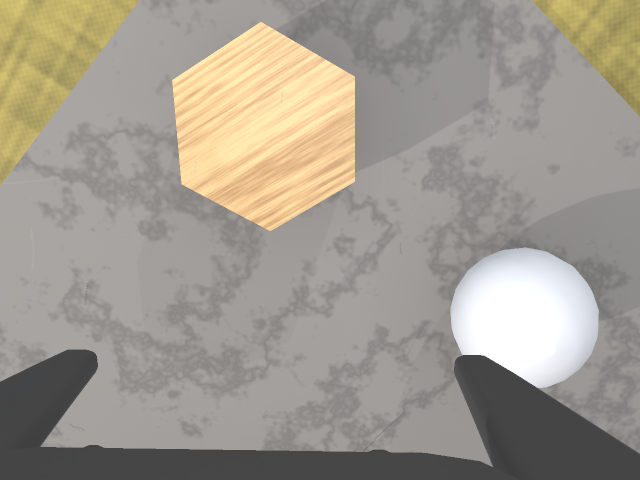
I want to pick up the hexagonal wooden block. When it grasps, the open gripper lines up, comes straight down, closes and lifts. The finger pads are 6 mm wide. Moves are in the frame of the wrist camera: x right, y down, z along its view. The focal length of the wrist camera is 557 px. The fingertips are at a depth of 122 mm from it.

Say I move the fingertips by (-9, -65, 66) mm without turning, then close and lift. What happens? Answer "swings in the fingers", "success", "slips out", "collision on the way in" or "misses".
success

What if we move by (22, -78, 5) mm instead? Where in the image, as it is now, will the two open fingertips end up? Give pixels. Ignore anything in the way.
(203, 16) and (546, 20)

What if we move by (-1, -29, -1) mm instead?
(92, 229) and (452, 233)

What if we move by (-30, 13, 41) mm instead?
(50, 374) and (316, 377)

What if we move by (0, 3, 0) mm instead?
(97, 374) and (454, 379)

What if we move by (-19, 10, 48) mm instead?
(96, 359) and (352, 362)

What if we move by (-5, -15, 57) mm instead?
(153, 274) and (395, 277)

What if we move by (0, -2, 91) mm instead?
(192, 304) and (396, 307)
